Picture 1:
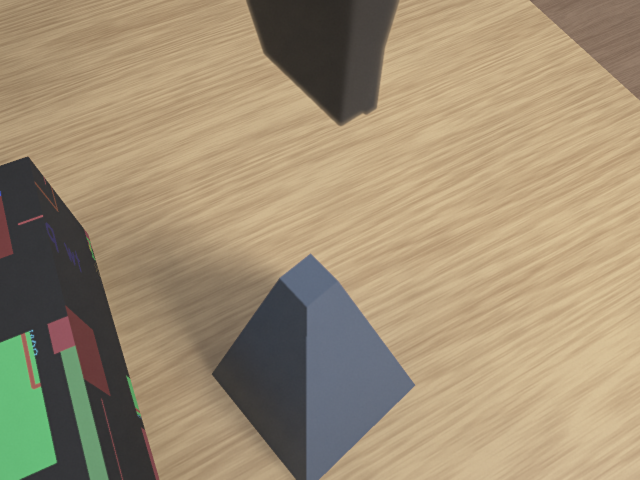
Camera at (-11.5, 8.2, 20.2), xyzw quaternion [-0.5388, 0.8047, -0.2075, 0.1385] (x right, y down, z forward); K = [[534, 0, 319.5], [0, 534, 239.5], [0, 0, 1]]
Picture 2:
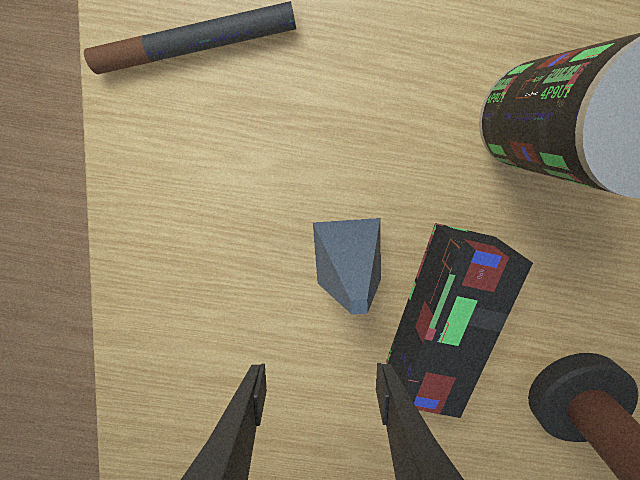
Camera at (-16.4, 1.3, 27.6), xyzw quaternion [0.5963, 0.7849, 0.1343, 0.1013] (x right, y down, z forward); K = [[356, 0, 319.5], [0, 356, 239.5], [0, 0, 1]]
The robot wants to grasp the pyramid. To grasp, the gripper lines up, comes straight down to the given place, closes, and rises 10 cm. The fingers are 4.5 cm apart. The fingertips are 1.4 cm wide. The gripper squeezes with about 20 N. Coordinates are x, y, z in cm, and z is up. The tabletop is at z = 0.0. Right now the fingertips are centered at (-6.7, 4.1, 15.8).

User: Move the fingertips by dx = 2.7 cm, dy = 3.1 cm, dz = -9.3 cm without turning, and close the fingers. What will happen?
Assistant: The fingers miss it, and close on air.

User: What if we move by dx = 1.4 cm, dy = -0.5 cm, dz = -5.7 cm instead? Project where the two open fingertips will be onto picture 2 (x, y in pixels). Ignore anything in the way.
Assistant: (265, 325) and (344, 324)

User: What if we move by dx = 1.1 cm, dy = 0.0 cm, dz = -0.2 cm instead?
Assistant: (260, 393) and (366, 392)

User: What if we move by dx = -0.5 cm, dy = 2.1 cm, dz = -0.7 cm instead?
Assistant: (319, 367) and (424, 366)

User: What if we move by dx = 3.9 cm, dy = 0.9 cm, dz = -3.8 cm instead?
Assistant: (277, 387) and (359, 387)

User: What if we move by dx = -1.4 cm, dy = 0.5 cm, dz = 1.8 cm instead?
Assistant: (281, 384) and (411, 383)

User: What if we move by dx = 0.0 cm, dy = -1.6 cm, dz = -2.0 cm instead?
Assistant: (238, 338) and (336, 337)

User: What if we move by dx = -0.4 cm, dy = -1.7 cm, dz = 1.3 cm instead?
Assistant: (217, 381) and (340, 380)

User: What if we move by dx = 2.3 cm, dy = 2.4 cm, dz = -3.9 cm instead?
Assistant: (309, 368) and (393, 368)
